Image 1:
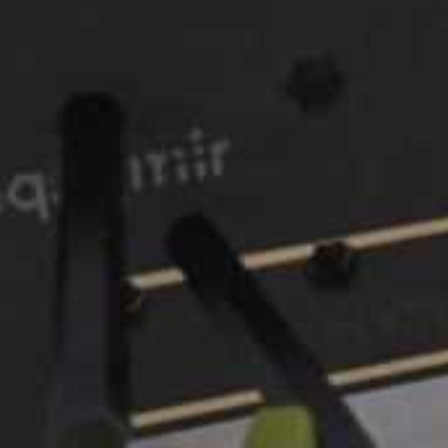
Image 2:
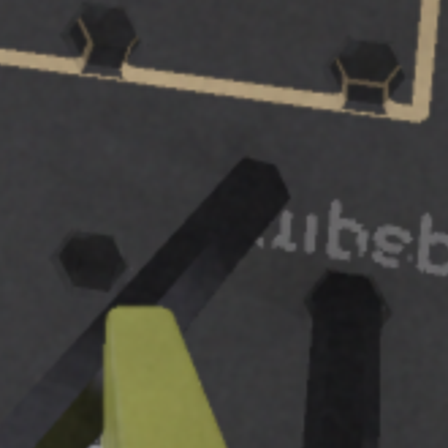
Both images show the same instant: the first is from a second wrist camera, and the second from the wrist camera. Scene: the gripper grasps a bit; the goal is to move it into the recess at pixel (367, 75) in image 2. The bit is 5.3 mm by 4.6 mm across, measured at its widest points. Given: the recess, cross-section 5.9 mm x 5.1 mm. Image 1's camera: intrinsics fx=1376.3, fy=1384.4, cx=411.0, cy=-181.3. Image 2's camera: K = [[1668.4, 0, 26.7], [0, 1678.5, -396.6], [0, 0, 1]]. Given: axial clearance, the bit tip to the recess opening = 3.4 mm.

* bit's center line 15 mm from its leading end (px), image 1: (250, 324)

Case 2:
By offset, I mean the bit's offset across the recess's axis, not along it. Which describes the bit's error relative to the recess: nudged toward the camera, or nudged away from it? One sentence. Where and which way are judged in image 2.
It's nudged away from the camera.
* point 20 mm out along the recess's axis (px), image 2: (362, 211)
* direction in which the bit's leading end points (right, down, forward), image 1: [-0.48, -0.25, 0.84]
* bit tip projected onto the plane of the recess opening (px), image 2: (263, 165)
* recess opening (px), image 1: (119, 310)
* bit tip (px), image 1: (189, 234)

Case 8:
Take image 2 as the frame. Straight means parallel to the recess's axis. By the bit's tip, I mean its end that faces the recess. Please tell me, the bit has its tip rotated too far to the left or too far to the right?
Too far to the right.

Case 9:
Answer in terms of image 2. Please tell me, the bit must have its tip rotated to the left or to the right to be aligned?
To the left.
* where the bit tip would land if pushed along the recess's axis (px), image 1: (186, 215)

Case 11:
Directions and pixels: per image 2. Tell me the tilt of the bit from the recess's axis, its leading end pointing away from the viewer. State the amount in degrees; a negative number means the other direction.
3

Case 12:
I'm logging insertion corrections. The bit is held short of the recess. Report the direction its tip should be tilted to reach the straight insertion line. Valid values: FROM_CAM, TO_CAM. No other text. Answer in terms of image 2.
TO_CAM
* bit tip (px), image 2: (259, 187)

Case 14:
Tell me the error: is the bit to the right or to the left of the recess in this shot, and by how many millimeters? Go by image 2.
To the left, 7.4 millimeters
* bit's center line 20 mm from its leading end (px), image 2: (155, 308)

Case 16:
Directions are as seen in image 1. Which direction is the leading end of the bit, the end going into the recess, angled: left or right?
left

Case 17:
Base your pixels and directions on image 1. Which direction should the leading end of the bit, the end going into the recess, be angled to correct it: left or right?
right

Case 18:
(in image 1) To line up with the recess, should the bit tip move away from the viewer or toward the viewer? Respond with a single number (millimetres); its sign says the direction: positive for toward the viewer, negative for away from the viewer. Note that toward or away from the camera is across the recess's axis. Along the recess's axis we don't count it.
-9.2

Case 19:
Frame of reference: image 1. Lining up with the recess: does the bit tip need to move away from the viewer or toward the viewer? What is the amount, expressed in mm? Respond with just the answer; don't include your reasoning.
9.2 mm away
